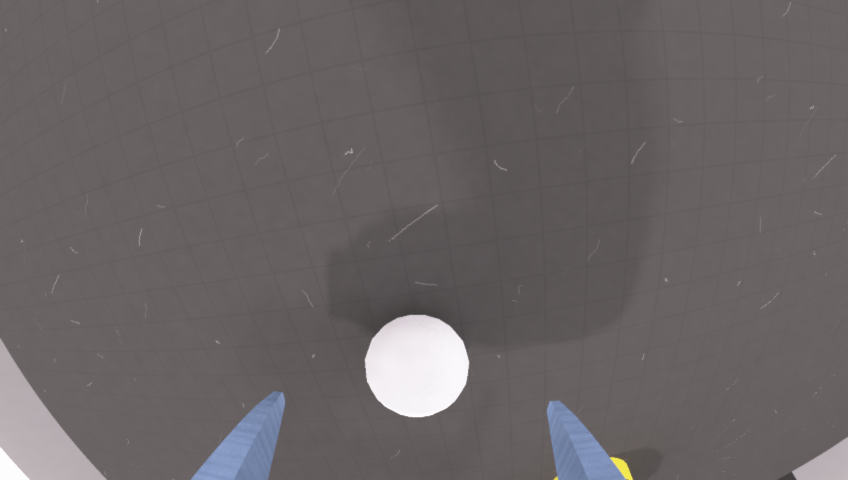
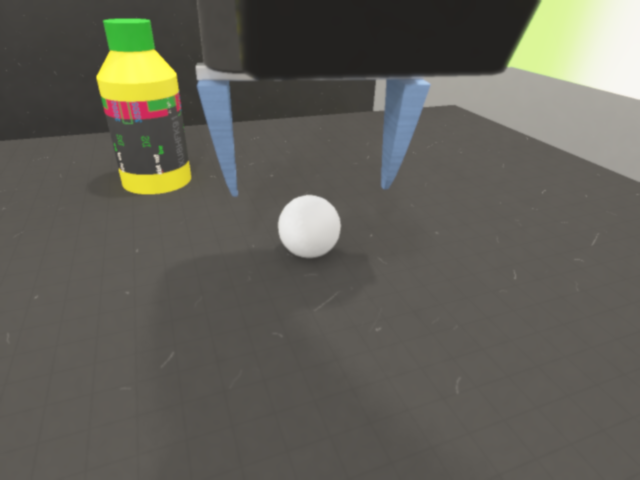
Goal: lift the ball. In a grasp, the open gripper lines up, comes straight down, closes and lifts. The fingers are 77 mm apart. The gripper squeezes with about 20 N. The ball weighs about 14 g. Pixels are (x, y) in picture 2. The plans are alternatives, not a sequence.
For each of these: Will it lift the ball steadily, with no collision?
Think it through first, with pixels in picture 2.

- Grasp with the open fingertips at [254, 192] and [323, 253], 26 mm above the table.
Way in: clear.
The fingers overlap it by 2 mm from their tips.
They only catch its edge, so the first finger pushes it aside.
Answer: No.

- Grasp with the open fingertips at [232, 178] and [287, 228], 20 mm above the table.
Way in: a finger hits the ball at [292, 212].
Answer: No.
